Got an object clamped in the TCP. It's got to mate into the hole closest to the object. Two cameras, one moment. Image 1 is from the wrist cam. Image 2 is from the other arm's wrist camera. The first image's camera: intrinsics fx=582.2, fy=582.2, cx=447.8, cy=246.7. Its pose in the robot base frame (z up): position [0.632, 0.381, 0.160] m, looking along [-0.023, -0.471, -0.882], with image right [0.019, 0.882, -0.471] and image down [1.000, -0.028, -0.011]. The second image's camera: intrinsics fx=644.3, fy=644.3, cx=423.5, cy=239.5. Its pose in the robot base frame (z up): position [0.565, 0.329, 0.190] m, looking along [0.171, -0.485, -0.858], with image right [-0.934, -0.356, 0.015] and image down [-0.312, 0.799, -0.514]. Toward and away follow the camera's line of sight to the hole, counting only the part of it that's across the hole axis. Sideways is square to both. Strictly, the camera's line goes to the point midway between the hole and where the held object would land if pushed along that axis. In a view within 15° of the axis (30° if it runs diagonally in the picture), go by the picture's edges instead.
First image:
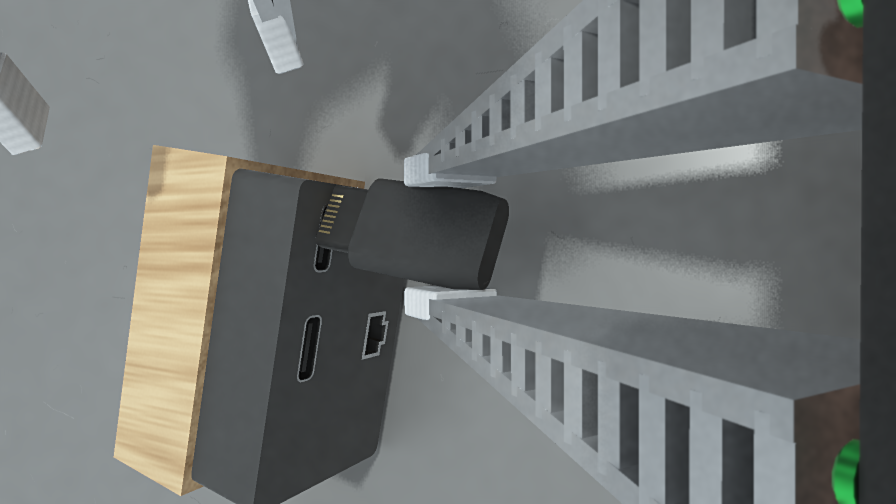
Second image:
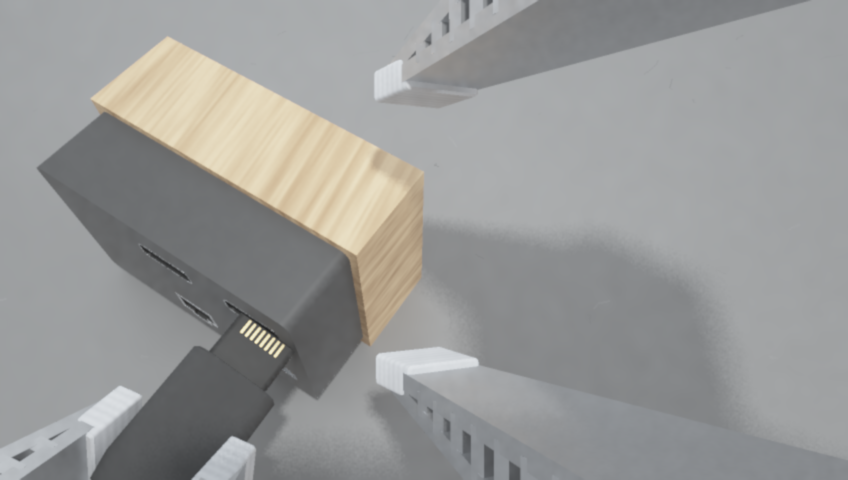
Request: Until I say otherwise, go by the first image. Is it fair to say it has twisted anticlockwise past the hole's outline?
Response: No

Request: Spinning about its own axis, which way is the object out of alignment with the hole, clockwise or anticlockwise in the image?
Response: It's out clockwise.

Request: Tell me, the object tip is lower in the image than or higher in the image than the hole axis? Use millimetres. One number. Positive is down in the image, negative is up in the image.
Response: -6

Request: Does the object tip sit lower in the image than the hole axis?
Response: No

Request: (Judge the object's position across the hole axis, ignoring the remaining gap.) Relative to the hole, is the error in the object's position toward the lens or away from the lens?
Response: Toward the lens

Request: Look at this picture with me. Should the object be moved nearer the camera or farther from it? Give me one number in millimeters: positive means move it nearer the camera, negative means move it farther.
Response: -1 mm

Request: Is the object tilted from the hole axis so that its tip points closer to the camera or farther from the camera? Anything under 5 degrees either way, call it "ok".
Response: ok

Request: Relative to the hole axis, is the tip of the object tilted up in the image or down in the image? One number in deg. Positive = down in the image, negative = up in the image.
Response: +1.4

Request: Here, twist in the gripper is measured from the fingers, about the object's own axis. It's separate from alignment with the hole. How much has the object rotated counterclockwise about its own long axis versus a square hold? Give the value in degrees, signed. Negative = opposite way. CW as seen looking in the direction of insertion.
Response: -20.8

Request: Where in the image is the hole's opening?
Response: (326, 238)

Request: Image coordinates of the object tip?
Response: (329, 216)

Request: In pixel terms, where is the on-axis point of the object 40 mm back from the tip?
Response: (469, 239)

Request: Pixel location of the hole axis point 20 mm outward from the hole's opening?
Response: (390, 252)

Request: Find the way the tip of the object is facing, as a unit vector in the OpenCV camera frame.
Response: [-0.87, -0.16, 0.47]

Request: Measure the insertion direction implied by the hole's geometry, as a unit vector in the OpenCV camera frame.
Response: [-0.87, -0.18, 0.47]

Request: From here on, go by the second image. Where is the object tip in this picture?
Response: (267, 333)

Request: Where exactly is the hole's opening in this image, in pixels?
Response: (251, 320)

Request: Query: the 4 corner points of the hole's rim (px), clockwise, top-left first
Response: (223, 298), (276, 333), (280, 341), (228, 308)

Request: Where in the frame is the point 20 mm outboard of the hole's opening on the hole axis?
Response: (195, 386)

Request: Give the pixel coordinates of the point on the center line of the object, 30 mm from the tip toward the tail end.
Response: (182, 440)

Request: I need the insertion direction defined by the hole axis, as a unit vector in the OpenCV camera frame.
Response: [0.54, -0.72, 0.44]

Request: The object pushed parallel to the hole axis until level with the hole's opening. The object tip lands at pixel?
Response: (269, 331)

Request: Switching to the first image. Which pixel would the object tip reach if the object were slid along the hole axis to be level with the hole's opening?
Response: (327, 215)
